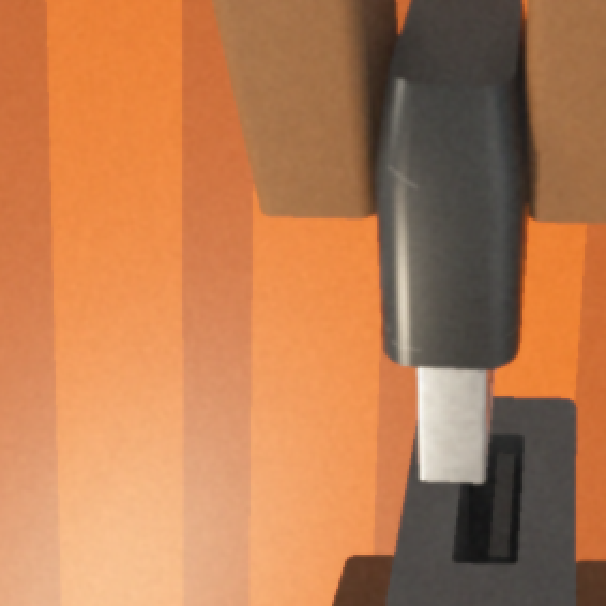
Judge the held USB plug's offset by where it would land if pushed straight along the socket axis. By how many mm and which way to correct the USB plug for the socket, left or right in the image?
2 mm right
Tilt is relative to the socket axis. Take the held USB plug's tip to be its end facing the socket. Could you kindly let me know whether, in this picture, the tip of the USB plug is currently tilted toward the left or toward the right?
The tip is tilted toward the left.
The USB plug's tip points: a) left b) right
a
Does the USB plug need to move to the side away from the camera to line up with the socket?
No
